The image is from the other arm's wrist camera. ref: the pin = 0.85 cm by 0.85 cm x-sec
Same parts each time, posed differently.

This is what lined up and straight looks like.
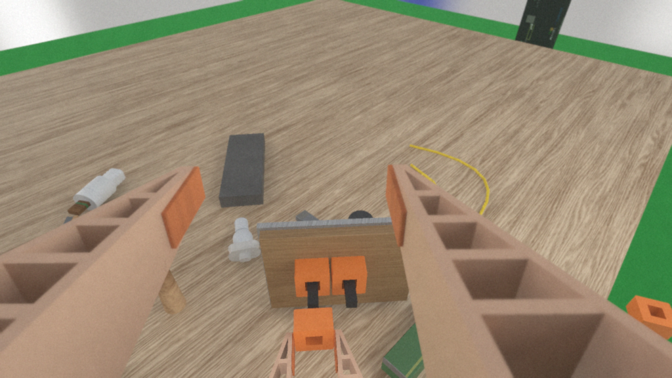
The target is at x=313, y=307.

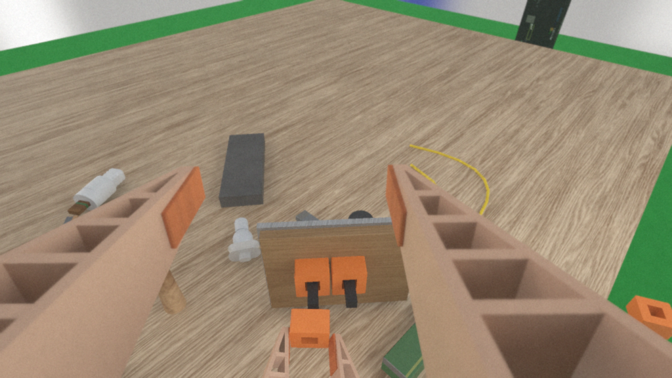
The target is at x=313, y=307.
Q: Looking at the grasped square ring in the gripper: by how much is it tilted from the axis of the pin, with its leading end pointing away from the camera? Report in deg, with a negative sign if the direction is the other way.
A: -7
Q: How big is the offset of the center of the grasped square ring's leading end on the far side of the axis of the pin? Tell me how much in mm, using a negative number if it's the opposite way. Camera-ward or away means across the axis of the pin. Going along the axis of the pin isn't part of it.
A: +0.1
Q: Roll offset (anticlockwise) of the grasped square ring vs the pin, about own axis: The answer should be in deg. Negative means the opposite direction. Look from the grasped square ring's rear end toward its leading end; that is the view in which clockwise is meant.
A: -2
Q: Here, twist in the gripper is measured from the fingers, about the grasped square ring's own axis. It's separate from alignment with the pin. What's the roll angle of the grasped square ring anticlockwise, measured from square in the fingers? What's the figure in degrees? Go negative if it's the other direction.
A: +19
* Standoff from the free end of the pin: 8.3 mm

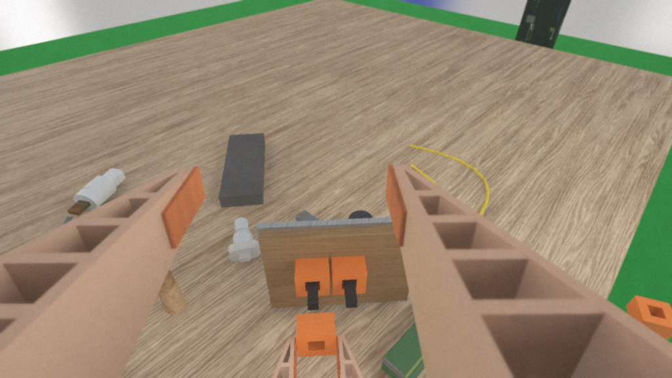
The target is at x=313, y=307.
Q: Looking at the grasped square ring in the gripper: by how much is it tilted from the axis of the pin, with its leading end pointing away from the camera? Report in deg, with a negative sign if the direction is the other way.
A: +2
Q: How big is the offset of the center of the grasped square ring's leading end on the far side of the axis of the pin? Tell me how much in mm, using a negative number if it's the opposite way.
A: +4.6
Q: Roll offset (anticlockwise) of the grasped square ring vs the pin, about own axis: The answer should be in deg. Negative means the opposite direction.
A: +1
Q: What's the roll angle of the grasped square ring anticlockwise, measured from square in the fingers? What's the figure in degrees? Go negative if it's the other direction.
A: +2
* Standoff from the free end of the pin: 11.5 mm

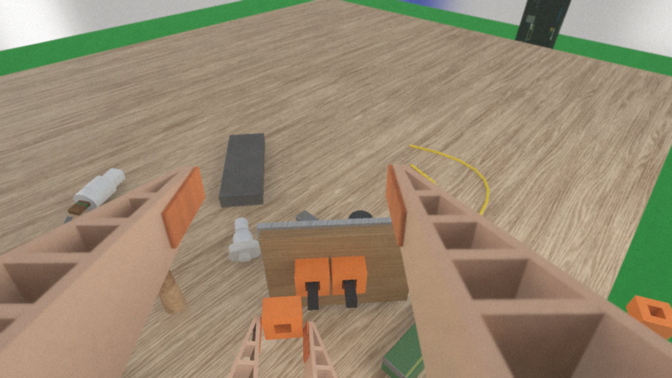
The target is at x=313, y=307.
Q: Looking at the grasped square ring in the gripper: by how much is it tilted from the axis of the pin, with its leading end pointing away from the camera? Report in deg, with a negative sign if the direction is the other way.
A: 0
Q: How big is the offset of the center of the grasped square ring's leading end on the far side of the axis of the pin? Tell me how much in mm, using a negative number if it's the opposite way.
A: -3.2
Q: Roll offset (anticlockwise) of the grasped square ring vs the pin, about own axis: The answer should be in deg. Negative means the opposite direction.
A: 0
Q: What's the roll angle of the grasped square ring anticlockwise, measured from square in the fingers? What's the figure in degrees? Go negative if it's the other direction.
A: +18
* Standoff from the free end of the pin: 1.6 mm
